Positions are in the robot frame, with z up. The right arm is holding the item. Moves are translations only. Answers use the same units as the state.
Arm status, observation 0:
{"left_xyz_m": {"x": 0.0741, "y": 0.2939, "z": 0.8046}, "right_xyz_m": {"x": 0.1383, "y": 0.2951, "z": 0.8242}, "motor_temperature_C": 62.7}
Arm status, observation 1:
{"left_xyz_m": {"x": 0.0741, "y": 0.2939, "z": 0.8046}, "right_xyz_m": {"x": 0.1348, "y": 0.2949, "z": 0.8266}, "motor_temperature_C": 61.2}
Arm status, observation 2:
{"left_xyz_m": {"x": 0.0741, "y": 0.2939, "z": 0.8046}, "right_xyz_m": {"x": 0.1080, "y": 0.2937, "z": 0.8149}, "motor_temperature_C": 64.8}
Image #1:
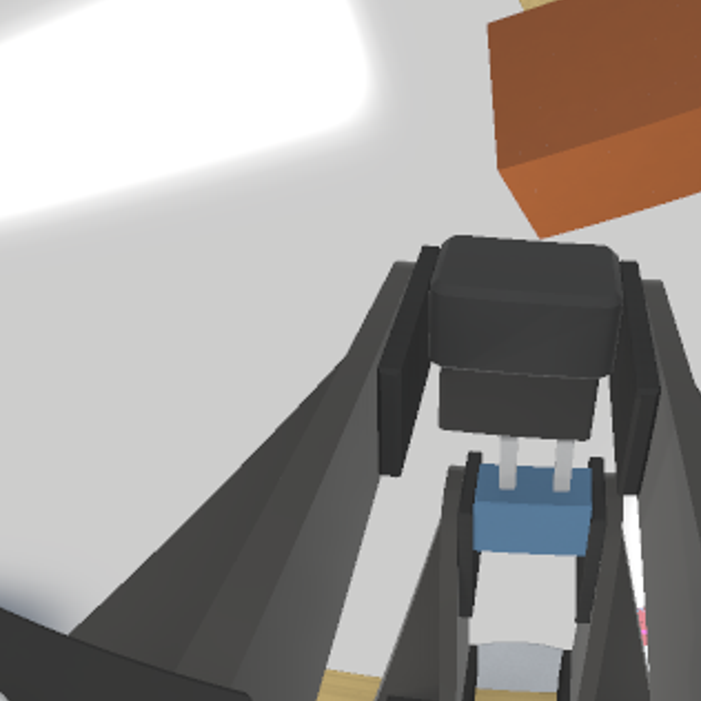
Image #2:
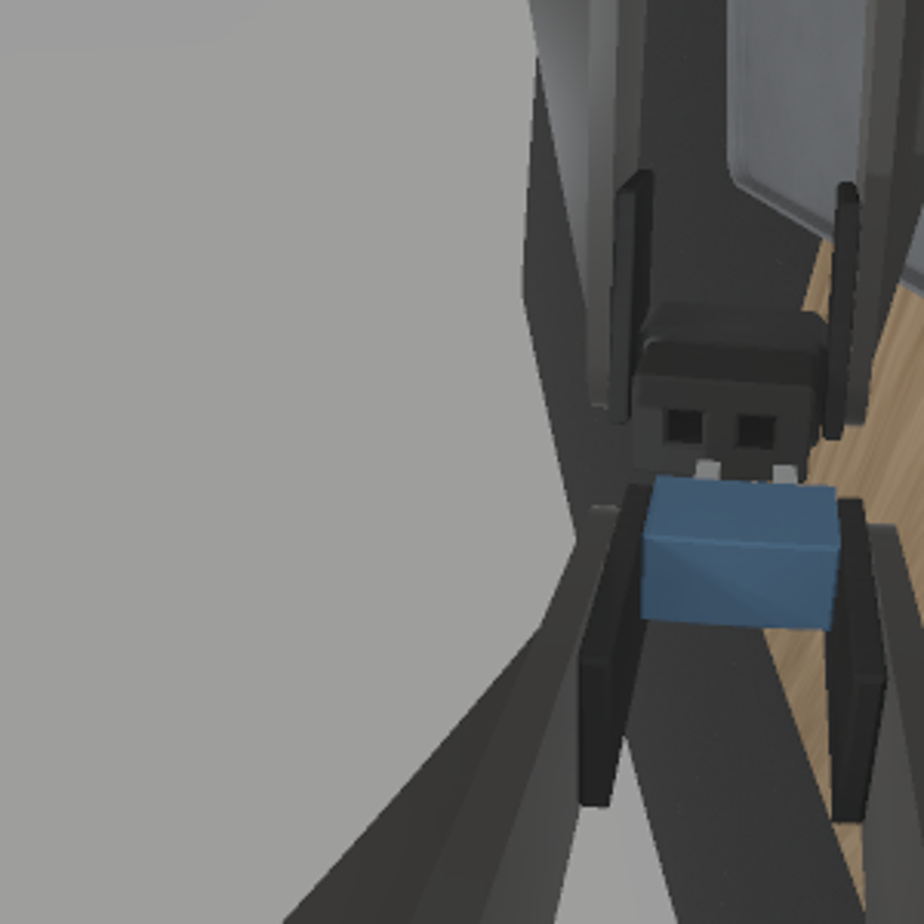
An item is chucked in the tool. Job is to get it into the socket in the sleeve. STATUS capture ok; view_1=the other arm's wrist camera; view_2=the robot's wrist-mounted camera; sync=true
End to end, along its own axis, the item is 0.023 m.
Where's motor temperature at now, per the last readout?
64.8 C
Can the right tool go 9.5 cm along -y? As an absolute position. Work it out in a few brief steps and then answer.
Now at {"x": 0.1080, "y": 0.2937, "z": 0.8149}
Move by {"x": 0.0000, "y": -0.0950, "z": 0.0000}
x: 0.1080 + 0.0000 = 0.1080
y: 0.2937 - 0.0950 = 0.1987
z: 0.8149 + 0.0000 = 0.8149
Answer: {"x": 0.1080, "y": 0.1987, "z": 0.8149}
